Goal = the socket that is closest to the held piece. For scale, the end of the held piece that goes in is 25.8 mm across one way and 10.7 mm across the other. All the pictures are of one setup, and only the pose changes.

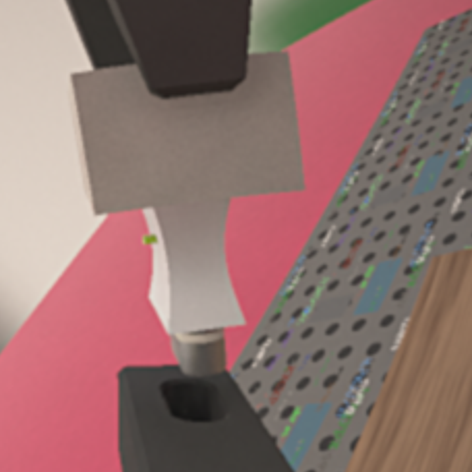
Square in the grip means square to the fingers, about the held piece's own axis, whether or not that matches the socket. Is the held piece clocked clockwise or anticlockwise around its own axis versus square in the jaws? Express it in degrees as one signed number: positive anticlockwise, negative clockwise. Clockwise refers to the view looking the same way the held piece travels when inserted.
0

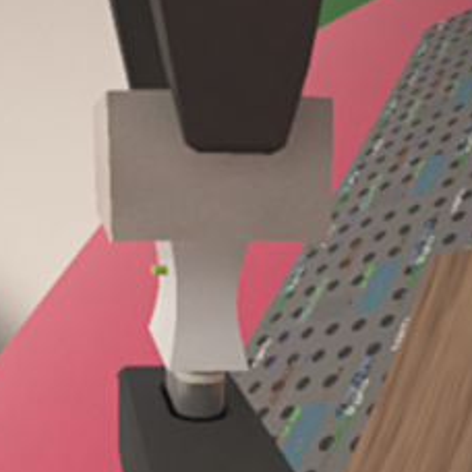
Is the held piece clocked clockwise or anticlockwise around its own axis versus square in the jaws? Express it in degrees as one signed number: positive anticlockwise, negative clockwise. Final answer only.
0
